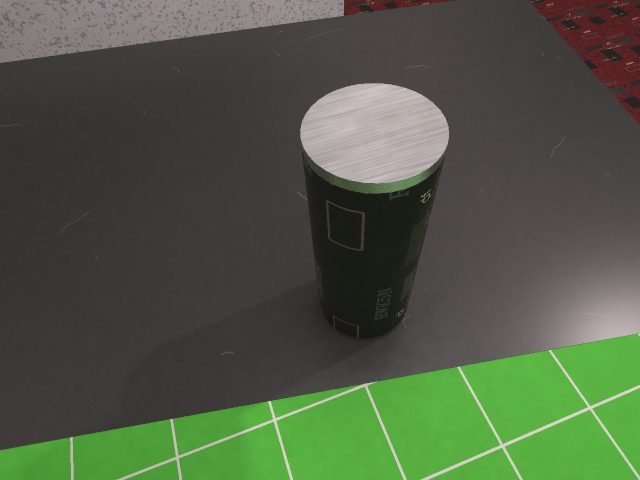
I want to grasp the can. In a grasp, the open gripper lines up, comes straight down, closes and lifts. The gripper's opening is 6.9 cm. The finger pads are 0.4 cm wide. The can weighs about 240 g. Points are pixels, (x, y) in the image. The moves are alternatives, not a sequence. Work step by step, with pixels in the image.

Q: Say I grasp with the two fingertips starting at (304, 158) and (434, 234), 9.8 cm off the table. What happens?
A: Way in: clear.
The fingers overlap it by 3.6 cm from their tips.
Width at the pads: 5.2 cm
Once gripped, the pads press on it head-on.
Weight: about 240 g
Center of mass: (366, 236), 0.2 cm horizontally from the middle of where it's gripped
The pads can hold that.
Answer: It's held firmly, and lifts cleanly.

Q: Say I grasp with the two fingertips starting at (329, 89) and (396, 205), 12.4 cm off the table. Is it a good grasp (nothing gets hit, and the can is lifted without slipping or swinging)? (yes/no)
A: Way in: clear.
The fingers overlap it by 1.0 cm from their tips.
Width at the pads: 5.2 cm
Once gripped, the pads press on it about 5° from head-on.
Weight: about 240 g
Center of mass: (366, 236), 0.3 cm horizontally from the middle of where it's gripped
The pads can hold that.
Answer: yes
